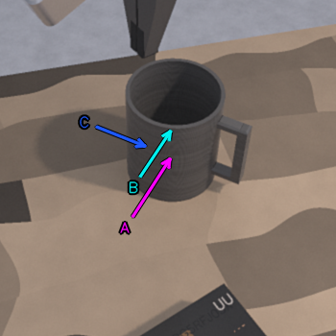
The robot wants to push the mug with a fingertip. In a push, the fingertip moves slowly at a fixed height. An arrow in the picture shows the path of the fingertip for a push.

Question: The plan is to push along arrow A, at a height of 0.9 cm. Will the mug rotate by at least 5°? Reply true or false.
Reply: true
